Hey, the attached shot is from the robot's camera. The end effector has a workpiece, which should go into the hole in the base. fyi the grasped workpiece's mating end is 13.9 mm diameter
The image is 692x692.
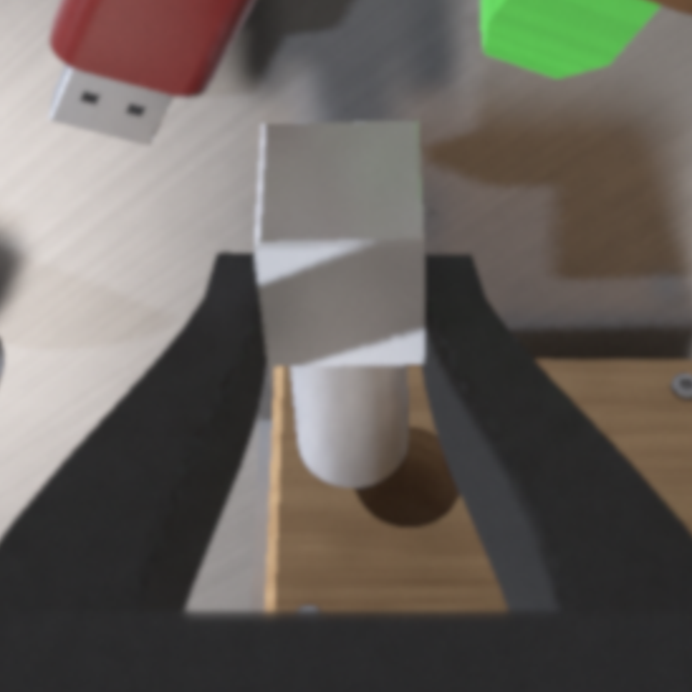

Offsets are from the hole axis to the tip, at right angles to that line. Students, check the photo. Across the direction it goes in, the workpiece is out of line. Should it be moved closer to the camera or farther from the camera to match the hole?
Farther

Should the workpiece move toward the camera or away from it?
away

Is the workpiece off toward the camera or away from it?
toward

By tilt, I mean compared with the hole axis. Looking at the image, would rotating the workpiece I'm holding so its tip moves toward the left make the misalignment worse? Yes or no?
No

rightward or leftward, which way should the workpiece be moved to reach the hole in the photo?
rightward
